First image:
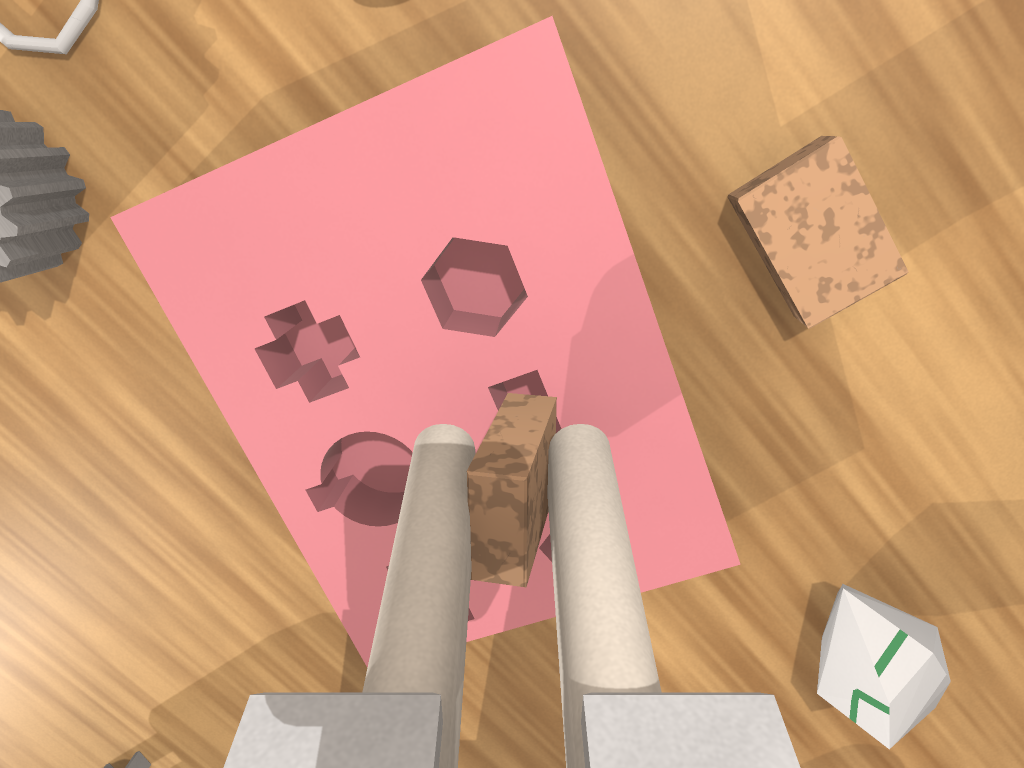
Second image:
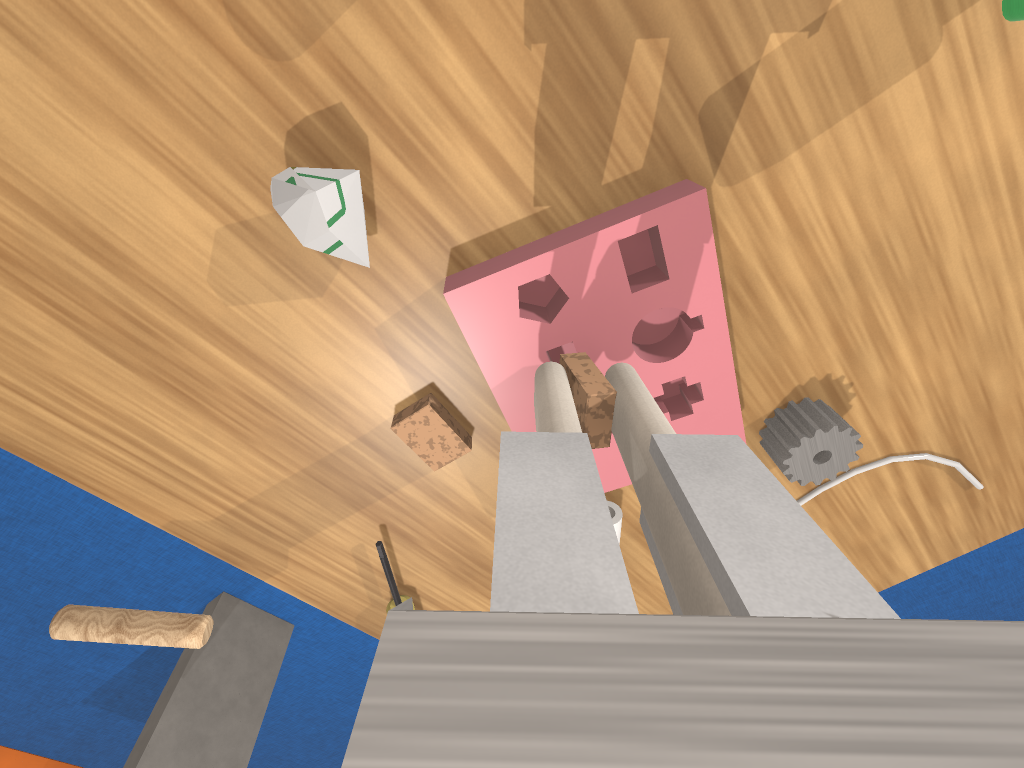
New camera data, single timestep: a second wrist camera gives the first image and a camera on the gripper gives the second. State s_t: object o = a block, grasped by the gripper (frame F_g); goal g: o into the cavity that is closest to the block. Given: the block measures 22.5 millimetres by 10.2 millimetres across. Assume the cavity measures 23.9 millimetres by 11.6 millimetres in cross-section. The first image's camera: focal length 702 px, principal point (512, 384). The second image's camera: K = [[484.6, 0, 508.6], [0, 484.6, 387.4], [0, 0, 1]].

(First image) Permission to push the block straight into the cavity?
Not yet. Swing the block's tail end 8° to the right and 4° nearer to the camera, pivoting on its leading end. Twist it 22° anticlockwise, as seen from its tail end. Move the block 0.5 mm nearer to the camera. Then push it straight in.
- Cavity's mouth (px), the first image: (532, 425)
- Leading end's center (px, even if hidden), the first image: (532, 442)
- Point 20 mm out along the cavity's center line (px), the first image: (528, 466)
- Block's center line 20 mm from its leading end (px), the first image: (512, 492)
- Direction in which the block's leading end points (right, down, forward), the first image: [0.21, -0.39, 0.90]
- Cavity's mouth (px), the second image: (568, 370)
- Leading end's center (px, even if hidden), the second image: (570, 378)
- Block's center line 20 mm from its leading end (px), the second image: (587, 403)
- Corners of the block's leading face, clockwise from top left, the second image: (560, 354), (583, 352), (579, 400), (557, 402)
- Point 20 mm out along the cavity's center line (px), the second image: (576, 396)
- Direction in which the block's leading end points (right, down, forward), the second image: [-0.19, -0.48, 0.86]
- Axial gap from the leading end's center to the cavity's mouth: 7.4 mm
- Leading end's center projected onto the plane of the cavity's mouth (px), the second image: (567, 369)
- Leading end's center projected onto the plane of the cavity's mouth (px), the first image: (533, 428)
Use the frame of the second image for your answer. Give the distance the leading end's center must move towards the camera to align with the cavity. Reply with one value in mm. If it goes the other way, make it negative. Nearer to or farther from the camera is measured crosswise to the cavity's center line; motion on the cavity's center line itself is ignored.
-0.6
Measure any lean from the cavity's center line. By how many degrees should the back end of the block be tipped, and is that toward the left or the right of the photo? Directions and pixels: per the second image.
9°, toward the left.
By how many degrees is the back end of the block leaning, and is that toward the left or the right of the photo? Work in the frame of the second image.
9°, toward the right.
